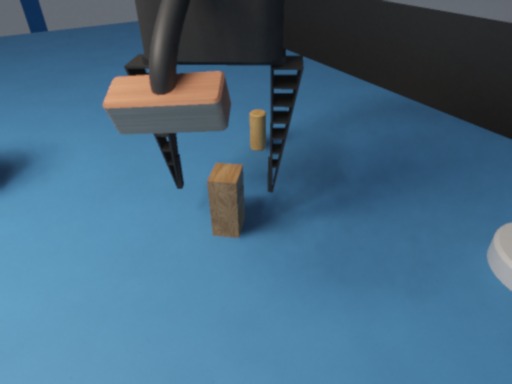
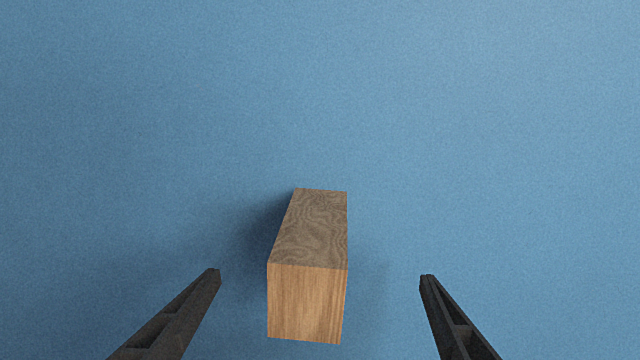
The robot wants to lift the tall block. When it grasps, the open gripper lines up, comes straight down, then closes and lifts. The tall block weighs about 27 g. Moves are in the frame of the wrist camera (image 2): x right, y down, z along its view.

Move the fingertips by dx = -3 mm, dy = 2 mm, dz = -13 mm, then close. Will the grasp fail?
No.
